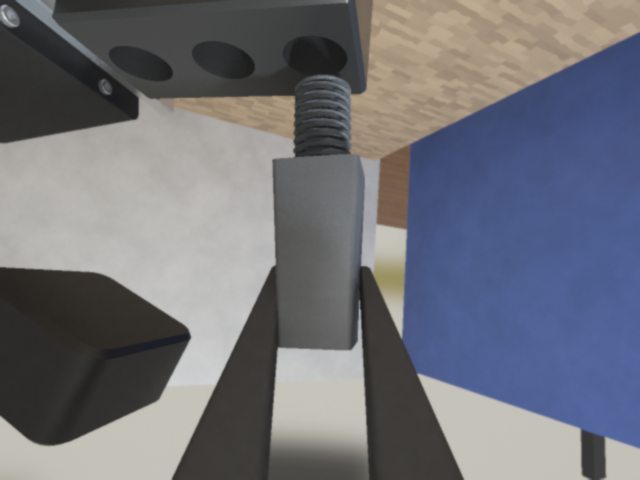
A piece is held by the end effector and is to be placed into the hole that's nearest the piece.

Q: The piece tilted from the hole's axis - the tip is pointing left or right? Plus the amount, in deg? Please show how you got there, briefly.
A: Tip at [322, 89]
50 mm back along its center line: [321, 270]
If it were straight, that would be at [306, 269]
The difference has a component of 14.6 px right
At about 3.87 px/mm, that's 14.6 / 3.87 = 3.8 mm
Its back end leans asin(3.8 / 50) = 4° that way, so its tip points left
Answer: left, 4 degrees

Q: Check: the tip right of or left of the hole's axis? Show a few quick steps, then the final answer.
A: Tip at [322, 89], hole at [315, 57]
Gap along the axis ≈ 5.2 mm
Pushed straight in, it lands at [324, 72]
Its miss has a component of 10.7 px right
Scale that way ≈ 3.7 px/mm
Offset = 10.7 / 3.7 = 2.9 mm
Answer: right

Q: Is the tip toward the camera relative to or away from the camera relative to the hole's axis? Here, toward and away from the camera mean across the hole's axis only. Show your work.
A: Tip at [322, 89], hole at [315, 57]
Gap along the axis ≈ 5.2 mm
Pushed straight in, it lands at [324, 72]
Its miss has a component of 13.1 px away from the camera
Scale that way ≈ 2.21 px/mm
Offset = 13.1 / 2.21 = 5.9 mm
Answer: away
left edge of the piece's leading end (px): [296, 88]
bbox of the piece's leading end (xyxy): [296, 74, 349, 102]
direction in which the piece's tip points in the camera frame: [0.01, -0.99, 0.13]
